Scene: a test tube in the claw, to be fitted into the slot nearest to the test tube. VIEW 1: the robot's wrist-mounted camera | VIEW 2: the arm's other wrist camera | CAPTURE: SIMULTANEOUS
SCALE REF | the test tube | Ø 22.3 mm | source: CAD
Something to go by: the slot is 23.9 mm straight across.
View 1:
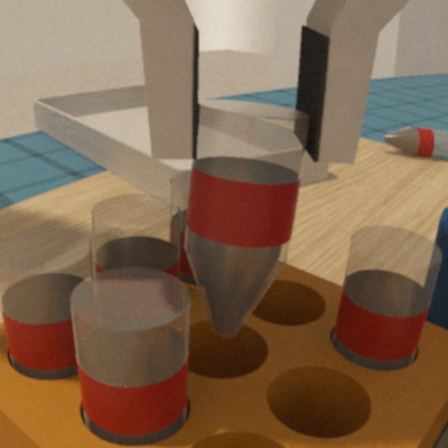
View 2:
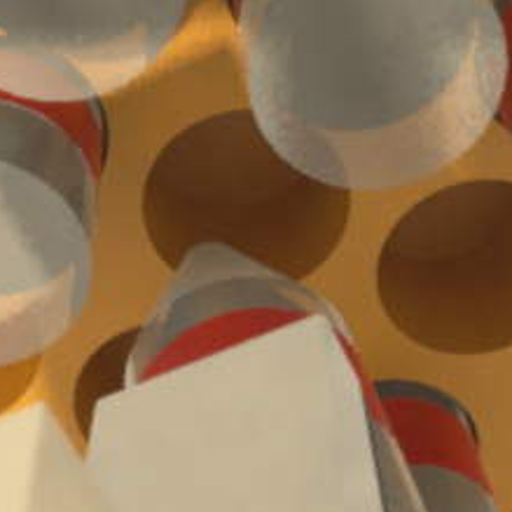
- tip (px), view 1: [224, 331]
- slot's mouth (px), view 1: [219, 347]
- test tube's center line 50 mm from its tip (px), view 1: [253, 110]
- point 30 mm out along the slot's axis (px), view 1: [226, 236]
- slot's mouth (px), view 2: [246, 205]
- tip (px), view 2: [208, 263]
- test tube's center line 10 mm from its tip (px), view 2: [223, 315]
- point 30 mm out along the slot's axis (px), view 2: [267, 356]
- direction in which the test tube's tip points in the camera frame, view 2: [-0.14, -0.48, 0.87]
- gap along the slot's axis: 8.6 mm
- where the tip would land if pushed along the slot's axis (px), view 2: [205, 225]
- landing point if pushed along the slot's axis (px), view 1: [222, 360]
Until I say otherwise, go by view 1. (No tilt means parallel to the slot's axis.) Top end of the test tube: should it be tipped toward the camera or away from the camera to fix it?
toward
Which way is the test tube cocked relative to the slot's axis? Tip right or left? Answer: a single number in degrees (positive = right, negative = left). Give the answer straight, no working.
-4
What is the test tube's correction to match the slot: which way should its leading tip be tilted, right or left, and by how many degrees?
Right, 4 degrees
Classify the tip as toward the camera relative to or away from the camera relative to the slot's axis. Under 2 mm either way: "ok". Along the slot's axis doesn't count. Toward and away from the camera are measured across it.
toward
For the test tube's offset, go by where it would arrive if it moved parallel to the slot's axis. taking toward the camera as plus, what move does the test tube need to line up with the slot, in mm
-5.2 mm
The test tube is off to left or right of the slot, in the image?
Right
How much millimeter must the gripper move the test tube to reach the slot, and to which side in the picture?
0.9 mm to the left
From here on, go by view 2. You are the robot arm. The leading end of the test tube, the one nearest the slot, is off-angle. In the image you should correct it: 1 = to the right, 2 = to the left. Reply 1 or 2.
1
